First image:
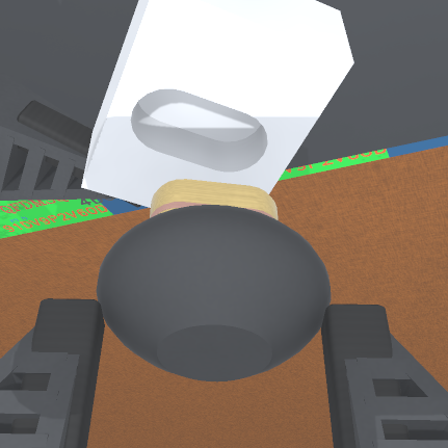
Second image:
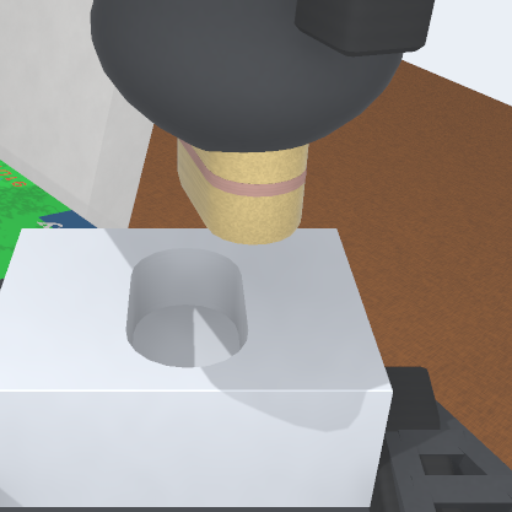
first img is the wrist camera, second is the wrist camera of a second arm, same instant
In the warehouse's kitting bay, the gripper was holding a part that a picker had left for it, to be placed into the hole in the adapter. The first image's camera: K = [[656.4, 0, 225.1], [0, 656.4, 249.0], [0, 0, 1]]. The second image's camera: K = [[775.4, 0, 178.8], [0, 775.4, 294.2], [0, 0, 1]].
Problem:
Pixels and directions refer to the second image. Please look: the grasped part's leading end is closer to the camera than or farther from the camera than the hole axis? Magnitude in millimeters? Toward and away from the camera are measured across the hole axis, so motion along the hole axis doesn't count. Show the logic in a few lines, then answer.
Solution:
The second image: leading end at (235, 200), hole at (186, 301)
The first image: leading end at (214, 204), hole at (200, 132)
Let g be the gap along the axis, d the offset away from the second image's camera, and s the offset to the right in the second image
s ≈ 5.3 mm
In the second image it looks 11.5 mm out along the axis: 0.83 g + 0.56 d - 0.02 s = 11.5
In the first image it looks 2.7 mm across the axis (right is positive): 0.92 d - 0.4 s = 2.7
Solving: g = 10.4 mm, d = 5.2 mm
Final answer: Farther, 5.2 mm

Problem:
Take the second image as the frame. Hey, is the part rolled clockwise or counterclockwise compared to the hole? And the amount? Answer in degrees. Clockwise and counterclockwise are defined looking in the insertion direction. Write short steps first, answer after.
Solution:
Across its leading end, its midline runs from (193, 205) to (277, 195)
Matched to the hole, that would run from (192, 200) to (279, 200)
So it's rolled about 15° counterclockwise
Final answer: Counterclockwise, 15°

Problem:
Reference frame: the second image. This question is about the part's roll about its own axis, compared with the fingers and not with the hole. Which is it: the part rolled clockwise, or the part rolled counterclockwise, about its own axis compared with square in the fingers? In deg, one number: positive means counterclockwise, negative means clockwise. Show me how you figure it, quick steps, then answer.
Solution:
Across its leading end, its midline runs from (193, 205) to (277, 195)
Square in the fingers, that would run from (195, 208) to (274, 193)
So it's rolled about 7° clockwise
Final answer: -7

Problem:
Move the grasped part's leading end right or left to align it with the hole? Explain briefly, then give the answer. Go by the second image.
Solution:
Leading end at (235, 200), hole at (186, 301)
Gap along the axis ≈ 10.4 mm
Pushed straight in, it lands at (232, 277)
Its miss has a component of 45.1 px right
Scale that way ≈ 8.44 px/mm
Offset = 45.1 / 8.44 = 5.3 mm
Final answer: Left
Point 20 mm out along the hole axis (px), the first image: (198, 213)
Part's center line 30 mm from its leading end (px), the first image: (214, 352)
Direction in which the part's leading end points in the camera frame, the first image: [-0.01, -0.73, 0.68]
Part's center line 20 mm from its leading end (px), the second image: (244, 20)
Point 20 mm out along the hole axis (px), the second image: (187, 138)
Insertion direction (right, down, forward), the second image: [0.00, 0.83, 0.56]
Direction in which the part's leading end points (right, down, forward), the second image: [0.00, 0.83, 0.56]
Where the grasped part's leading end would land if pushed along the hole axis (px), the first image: (214, 164)
